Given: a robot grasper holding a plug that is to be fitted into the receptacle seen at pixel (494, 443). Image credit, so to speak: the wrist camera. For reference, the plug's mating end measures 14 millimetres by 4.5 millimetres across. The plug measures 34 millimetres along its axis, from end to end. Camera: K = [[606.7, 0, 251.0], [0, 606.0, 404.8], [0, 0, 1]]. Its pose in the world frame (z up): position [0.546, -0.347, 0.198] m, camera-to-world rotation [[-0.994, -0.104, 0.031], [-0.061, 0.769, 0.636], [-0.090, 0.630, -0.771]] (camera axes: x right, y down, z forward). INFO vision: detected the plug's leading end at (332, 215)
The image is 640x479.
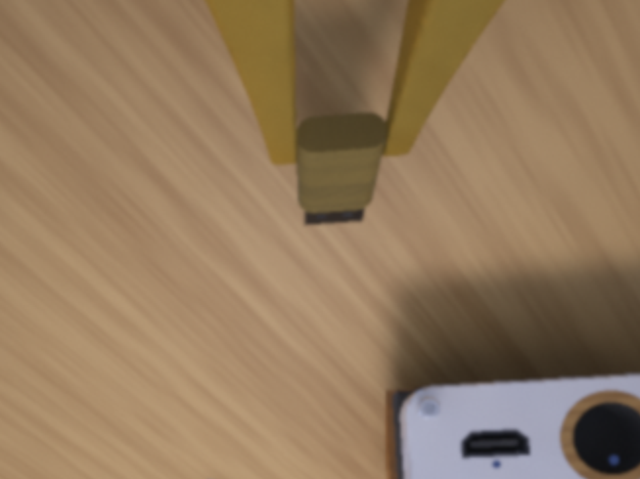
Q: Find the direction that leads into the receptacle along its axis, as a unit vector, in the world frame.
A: [-0.14, 0.65, -0.74]
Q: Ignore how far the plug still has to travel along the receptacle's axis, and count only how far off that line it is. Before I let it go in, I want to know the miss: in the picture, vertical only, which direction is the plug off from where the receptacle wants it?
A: Up
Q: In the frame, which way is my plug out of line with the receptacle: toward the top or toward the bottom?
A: top
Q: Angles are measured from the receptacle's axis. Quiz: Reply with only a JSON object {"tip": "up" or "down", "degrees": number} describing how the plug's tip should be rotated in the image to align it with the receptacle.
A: {"tip": "up", "degrees": 7}
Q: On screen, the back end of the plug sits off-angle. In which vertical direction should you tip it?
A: Down
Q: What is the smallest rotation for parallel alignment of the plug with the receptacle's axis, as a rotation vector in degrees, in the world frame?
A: [-7, 2, 3]
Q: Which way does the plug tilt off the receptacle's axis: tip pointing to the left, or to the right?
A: Left
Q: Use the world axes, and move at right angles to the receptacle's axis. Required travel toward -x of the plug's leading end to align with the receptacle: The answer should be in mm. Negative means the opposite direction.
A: 44
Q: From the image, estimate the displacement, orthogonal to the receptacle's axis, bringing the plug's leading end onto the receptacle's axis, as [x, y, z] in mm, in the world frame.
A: [-44.2, 34.5, 38.5]
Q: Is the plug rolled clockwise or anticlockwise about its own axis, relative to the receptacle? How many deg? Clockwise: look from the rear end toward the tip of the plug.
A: 0°
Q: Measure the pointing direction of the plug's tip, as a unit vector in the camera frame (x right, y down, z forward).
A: [0.09, 0.16, 0.98]
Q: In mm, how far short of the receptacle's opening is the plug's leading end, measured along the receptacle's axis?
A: Unclear when looking along the axis: roughly 8 to 25 mm. A look from the side would settle it.
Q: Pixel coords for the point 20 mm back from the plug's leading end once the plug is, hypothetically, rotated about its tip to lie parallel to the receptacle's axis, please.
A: (330, 181)
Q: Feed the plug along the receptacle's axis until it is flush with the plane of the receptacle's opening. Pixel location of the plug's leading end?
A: (334, 229)
